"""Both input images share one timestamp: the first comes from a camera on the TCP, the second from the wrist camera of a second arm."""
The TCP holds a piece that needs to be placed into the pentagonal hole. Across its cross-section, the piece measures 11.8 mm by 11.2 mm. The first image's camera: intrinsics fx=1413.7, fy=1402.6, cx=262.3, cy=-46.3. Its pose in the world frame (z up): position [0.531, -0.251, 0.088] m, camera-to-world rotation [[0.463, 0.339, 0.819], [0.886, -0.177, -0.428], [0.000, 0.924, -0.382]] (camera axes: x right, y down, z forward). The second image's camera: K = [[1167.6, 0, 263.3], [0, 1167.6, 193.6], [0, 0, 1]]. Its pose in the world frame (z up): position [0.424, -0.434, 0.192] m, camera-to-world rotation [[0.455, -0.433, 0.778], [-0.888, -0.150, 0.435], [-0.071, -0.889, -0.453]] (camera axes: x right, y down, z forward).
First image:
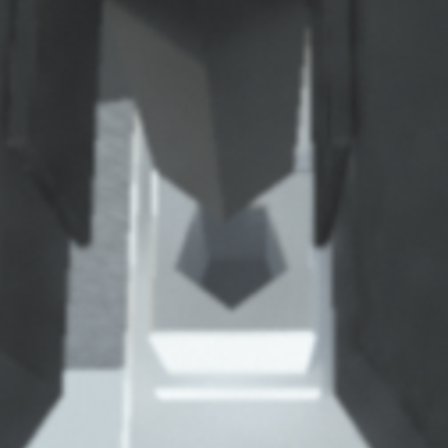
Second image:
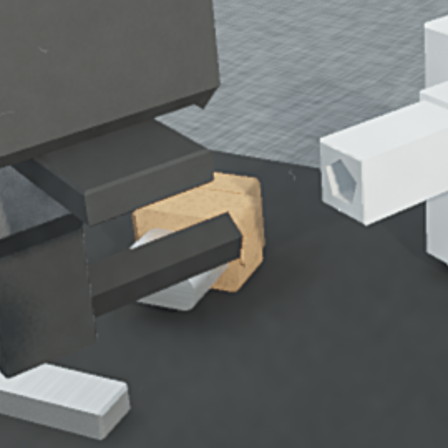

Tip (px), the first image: [225, 150]
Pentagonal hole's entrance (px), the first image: [232, 250]
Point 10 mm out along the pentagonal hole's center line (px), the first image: [230, 231]
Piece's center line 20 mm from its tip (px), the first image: [218, 79]
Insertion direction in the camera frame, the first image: [0.00, 0.38, 0.92]
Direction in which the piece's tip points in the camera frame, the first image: [0.00, 0.38, 0.92]
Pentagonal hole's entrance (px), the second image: [341, 182]
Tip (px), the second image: [230, 233]
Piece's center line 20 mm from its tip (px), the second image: [158, 262]
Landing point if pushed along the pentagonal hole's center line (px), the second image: [341, 189]
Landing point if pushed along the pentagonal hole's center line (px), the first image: [233, 230]

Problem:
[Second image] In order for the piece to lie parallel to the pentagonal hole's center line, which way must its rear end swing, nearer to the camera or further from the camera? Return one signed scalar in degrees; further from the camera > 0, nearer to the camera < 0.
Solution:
0

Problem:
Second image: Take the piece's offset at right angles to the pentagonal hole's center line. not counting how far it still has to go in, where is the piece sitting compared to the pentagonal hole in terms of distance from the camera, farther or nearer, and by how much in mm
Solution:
farther, 1.2 mm

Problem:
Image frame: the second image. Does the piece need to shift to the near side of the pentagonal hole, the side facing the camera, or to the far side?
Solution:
near

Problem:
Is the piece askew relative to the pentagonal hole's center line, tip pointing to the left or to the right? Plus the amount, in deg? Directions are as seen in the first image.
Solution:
0°

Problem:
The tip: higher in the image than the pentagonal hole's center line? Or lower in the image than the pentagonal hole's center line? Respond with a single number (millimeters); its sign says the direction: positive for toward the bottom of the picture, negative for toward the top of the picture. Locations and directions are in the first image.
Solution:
-2.1

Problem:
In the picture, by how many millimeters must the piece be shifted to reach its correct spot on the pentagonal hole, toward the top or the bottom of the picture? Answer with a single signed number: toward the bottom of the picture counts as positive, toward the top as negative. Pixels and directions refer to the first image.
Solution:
+2.1 mm
